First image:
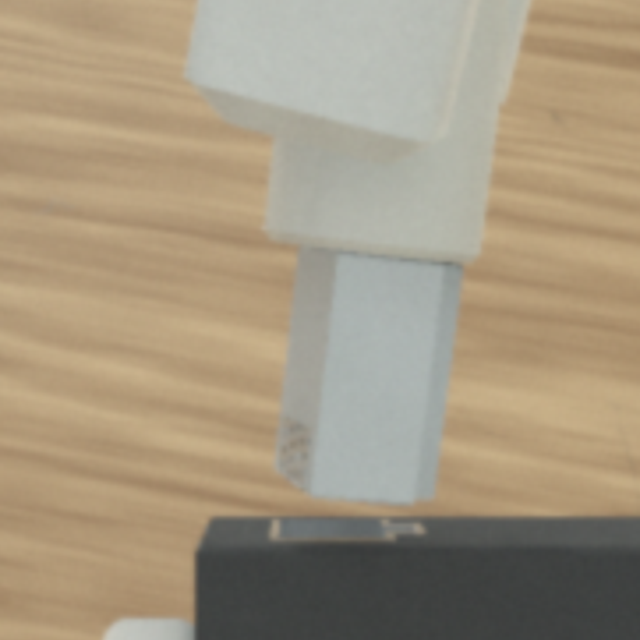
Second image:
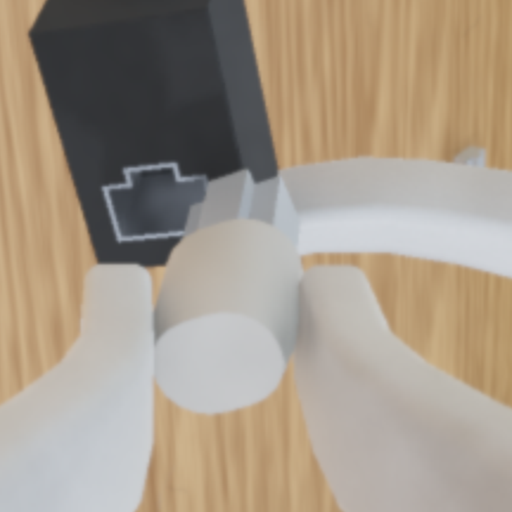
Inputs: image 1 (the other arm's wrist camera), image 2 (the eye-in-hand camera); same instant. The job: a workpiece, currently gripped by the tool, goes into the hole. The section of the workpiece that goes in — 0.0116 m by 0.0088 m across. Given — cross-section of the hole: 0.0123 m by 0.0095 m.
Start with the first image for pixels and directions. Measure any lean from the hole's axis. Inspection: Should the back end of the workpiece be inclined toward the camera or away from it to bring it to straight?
The back end should be inclined 3° away from the camera.
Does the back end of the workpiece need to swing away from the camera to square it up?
Yes
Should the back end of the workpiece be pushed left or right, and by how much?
Left, 7°
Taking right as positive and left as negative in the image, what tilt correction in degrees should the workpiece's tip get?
7°
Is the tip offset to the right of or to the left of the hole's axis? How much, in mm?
right, 1 mm
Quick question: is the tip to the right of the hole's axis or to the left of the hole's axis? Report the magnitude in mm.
right, 1 mm
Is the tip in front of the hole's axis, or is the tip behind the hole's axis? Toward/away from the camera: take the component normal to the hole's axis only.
in front
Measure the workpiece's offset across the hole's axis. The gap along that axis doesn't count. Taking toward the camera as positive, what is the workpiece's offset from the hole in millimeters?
11 mm
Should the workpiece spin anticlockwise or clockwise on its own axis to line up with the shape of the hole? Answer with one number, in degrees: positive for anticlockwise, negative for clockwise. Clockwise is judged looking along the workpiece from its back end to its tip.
-12
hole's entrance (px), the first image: [331, 529]
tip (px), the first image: [340, 488]
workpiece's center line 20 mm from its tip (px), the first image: [378, 169]
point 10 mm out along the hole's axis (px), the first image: [331, 385]
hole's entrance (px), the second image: [161, 208]
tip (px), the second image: [245, 213]
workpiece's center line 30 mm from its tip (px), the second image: [221, 341]
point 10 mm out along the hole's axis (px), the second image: [147, 253]
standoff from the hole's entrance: 4 mm
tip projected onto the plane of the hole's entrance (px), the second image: [249, 196]
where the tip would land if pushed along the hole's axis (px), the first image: [340, 547]
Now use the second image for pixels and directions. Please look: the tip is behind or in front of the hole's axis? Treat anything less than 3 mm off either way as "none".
in front
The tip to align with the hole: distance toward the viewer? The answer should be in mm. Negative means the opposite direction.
-5
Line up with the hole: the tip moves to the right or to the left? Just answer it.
left
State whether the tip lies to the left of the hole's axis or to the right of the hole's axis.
right
